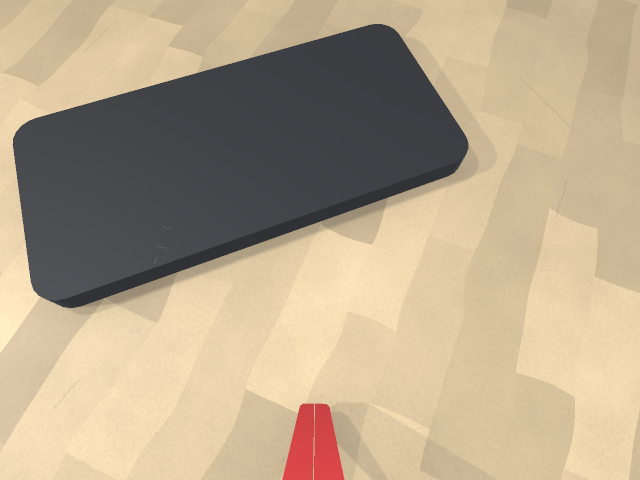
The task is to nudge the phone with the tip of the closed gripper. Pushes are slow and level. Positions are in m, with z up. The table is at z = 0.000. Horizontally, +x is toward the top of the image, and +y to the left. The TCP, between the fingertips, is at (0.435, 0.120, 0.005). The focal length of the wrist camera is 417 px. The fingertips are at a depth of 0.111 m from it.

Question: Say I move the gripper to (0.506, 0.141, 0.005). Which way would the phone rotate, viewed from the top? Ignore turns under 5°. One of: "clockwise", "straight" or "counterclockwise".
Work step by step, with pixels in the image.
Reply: The push goes from (314, 410) to (251, 181).
In the image, it goes mostly up.
The center of mass is at (244, 147).
The push's line passes through the center of mass.
Pushing up, through the center of mass, slides it with almost no turn.
Answer: straight

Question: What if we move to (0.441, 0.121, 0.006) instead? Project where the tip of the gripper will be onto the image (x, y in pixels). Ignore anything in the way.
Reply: (310, 386)
